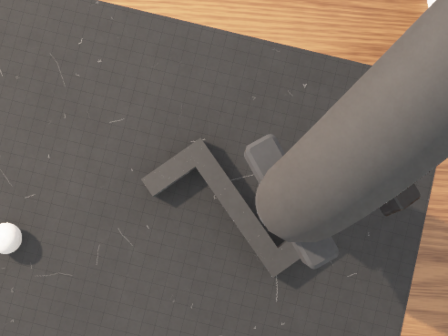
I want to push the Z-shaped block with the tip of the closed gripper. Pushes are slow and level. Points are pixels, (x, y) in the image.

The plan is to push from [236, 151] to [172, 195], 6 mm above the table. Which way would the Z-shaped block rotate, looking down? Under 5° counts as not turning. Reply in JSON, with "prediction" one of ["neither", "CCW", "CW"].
{"prediction": "CCW"}
